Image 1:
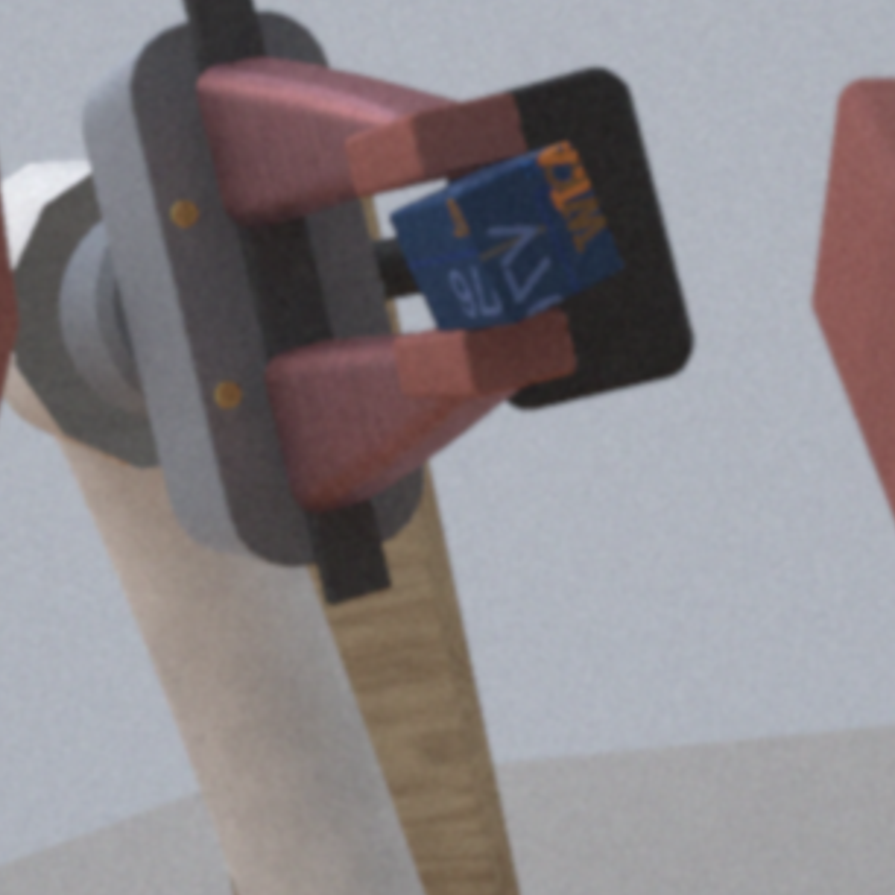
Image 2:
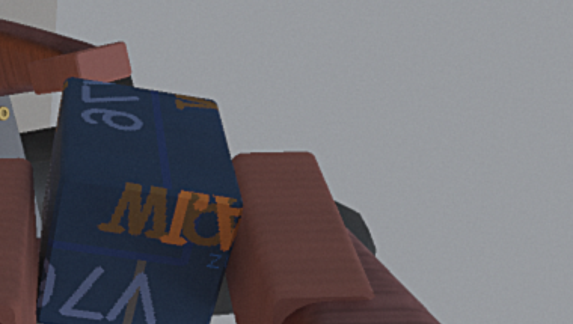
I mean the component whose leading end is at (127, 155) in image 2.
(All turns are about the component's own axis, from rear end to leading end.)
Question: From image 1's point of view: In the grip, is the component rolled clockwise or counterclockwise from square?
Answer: Counterclockwise
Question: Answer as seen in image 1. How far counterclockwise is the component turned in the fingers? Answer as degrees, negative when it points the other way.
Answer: +11
